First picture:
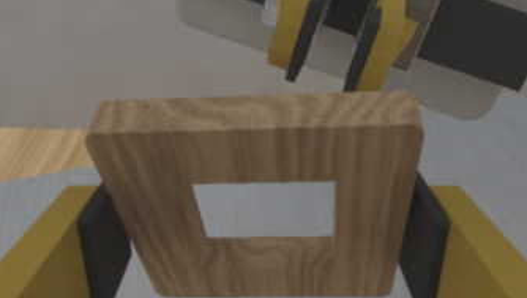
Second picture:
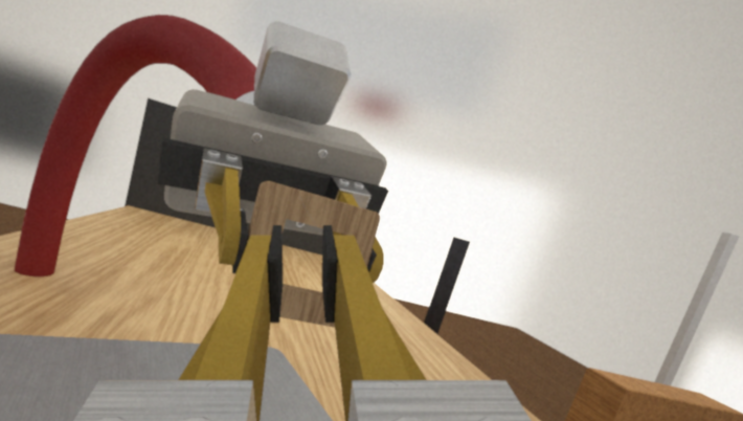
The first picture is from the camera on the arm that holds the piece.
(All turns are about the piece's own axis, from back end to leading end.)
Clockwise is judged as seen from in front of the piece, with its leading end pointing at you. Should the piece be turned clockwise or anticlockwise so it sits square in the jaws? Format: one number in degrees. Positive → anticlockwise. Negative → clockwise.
5
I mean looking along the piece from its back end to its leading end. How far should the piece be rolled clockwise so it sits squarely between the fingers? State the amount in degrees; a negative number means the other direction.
5
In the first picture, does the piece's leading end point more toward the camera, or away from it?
away
